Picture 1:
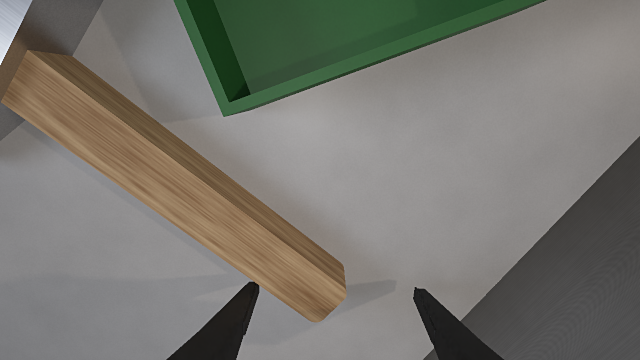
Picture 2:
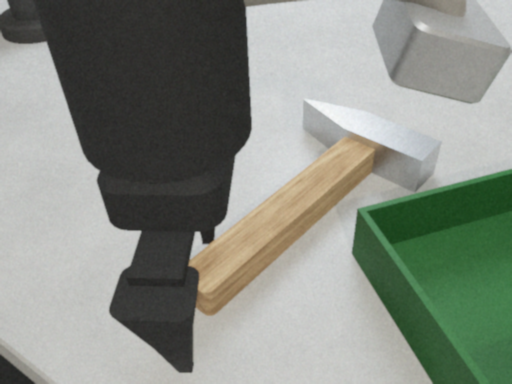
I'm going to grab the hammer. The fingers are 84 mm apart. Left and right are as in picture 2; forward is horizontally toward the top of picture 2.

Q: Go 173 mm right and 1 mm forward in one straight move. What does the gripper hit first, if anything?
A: The hammer
